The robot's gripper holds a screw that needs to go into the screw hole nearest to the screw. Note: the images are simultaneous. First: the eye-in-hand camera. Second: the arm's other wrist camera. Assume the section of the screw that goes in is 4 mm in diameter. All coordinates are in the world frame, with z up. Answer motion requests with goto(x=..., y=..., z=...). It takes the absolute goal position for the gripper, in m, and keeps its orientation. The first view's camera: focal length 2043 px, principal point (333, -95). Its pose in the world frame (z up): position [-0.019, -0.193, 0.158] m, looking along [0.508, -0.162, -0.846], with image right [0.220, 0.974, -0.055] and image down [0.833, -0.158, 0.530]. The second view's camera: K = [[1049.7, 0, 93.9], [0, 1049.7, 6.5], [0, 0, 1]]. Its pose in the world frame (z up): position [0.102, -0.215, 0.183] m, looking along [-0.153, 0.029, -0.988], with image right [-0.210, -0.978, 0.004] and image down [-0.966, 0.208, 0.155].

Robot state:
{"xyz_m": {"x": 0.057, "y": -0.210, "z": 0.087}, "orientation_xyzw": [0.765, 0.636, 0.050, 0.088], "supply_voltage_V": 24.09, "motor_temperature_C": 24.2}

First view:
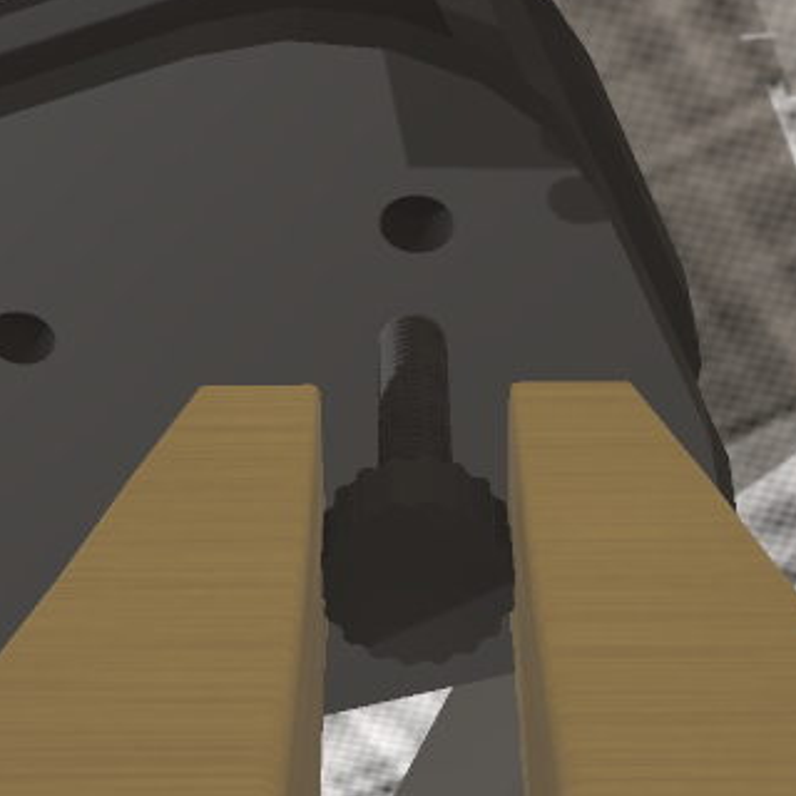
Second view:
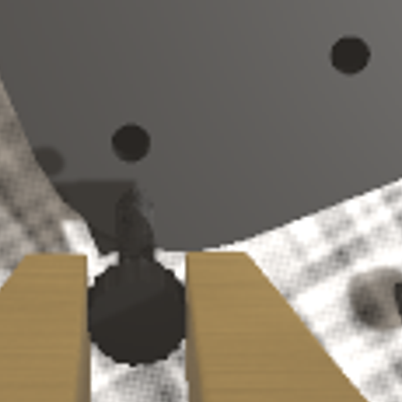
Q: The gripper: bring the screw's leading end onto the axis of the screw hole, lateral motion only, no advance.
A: goto(x=0.060, y=-0.211, z=0.087)
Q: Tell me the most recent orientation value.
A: [0.765, 0.636, 0.050, 0.088]
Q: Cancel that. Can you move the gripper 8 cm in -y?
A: goto(x=0.057, y=-0.290, z=0.087)
